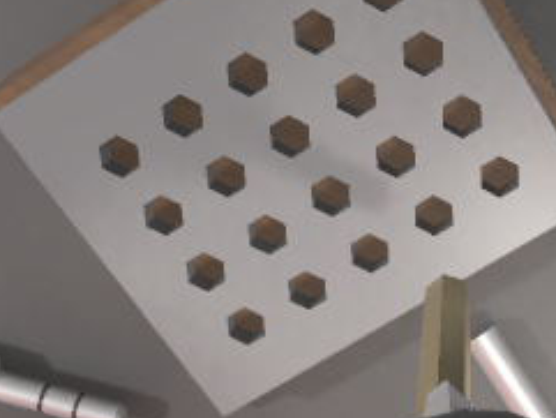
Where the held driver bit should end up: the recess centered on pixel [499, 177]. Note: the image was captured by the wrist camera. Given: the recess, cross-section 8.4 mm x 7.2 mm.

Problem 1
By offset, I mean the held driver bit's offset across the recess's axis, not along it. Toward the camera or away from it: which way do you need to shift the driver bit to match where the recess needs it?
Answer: Toward
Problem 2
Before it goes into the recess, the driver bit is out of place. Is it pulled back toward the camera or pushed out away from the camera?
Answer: Pushed out
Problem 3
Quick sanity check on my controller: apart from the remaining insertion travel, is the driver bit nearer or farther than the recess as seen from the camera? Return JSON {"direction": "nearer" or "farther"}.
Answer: {"direction": "farther"}
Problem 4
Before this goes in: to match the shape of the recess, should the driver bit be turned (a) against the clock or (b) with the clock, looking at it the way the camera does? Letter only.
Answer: b
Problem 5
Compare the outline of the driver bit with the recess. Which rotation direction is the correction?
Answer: Clockwise
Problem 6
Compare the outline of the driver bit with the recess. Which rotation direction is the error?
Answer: Counterclockwise
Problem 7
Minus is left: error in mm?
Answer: -10 mm
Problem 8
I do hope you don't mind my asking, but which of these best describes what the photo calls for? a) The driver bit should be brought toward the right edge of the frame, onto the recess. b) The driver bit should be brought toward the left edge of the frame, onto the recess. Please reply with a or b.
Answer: a
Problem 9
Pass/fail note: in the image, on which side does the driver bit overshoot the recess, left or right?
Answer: Left
